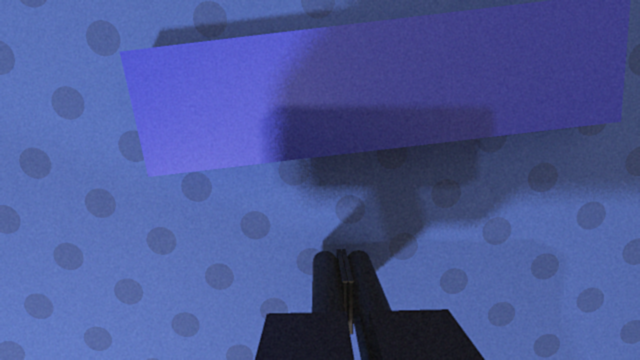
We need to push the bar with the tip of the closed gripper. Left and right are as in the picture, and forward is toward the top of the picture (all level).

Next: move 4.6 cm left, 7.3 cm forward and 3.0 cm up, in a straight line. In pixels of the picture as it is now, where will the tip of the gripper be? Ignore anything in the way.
(187, 81)

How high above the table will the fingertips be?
3.5 cm

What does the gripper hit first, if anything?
Nothing
